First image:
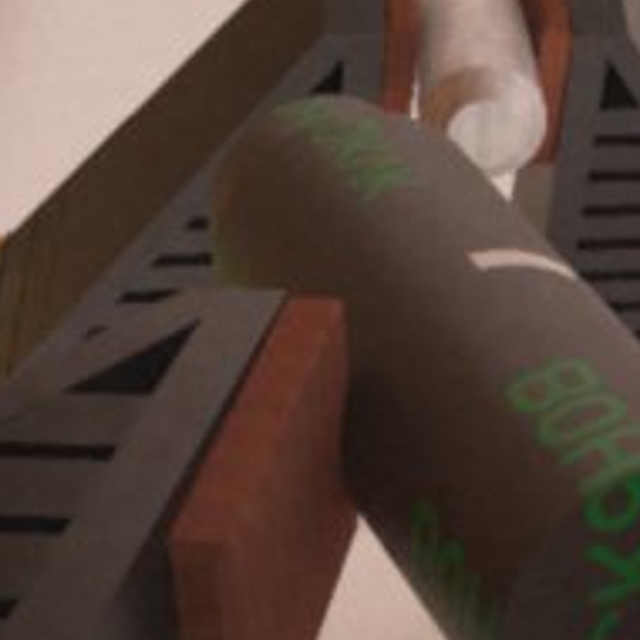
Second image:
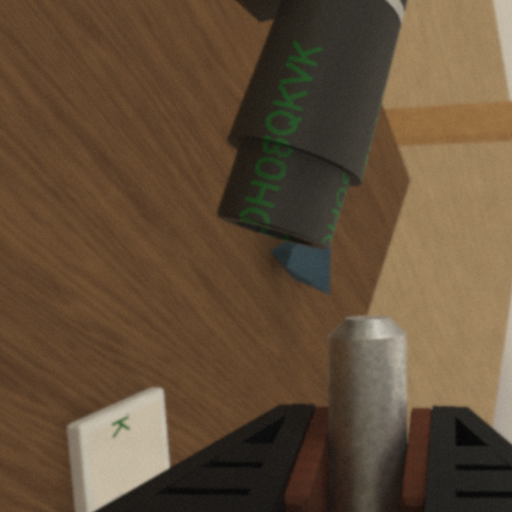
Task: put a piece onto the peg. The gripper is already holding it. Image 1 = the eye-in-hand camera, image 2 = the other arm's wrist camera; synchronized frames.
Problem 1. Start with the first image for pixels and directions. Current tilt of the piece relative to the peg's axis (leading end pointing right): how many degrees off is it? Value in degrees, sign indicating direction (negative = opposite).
-16
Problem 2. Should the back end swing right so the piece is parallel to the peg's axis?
No
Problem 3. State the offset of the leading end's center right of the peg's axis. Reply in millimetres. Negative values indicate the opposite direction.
-10.7
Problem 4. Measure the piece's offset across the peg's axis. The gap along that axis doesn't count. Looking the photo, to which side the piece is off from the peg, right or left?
Left
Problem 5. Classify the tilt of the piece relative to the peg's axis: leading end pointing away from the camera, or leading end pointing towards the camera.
Away
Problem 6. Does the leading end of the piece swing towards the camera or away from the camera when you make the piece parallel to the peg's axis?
Towards
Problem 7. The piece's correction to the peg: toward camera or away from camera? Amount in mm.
Away from camera, 1.3 mm.
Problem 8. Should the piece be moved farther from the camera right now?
Yes
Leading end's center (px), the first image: (317, 196)
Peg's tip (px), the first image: (484, 134)
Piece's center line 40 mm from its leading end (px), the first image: (564, 504)
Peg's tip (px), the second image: (367, 317)
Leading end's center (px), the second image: (273, 233)
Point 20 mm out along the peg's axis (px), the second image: (365, 144)
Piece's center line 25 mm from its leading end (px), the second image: (335, 39)
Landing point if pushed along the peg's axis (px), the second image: (274, 318)
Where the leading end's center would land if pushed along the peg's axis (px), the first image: (322, 129)
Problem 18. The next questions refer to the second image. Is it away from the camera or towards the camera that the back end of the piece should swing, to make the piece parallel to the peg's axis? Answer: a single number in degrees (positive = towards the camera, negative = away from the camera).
4
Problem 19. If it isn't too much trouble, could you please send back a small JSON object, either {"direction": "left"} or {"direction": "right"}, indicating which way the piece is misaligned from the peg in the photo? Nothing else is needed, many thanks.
{"direction": "left"}
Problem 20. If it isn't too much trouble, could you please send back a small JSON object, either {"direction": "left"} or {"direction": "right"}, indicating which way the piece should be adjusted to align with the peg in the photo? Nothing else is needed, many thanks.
{"direction": "right"}
